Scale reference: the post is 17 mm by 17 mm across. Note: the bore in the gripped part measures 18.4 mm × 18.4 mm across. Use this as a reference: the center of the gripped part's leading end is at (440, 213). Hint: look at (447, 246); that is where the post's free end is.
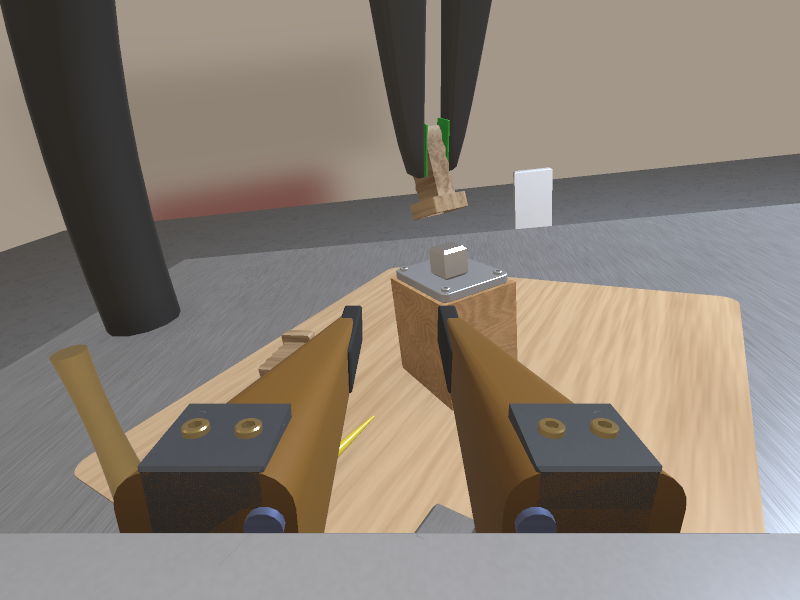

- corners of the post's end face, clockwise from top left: (432, 246), (450, 241), (462, 245), (444, 250)
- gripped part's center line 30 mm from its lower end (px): (428, 163)
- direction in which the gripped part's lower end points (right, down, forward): [0.24, 0.96, 0.12]
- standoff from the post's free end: 21 mm
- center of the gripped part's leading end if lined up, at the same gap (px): (444, 212)
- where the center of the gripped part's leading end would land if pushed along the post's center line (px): (443, 247)
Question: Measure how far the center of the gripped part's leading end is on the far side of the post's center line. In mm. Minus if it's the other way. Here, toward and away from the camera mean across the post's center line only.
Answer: -1
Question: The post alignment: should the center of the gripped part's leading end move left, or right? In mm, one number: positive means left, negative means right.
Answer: -3
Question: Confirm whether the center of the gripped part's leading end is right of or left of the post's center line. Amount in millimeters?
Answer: left, 3 mm
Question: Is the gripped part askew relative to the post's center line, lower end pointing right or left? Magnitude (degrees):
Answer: right, 8.4°
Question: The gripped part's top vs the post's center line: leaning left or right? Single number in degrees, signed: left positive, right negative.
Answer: 8.4
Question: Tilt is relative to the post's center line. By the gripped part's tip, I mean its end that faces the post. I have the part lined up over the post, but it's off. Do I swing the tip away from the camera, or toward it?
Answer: Away from the camera.
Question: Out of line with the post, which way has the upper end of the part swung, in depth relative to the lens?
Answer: Away from the lens
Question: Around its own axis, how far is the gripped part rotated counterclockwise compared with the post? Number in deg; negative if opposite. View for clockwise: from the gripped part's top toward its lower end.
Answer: 4.7
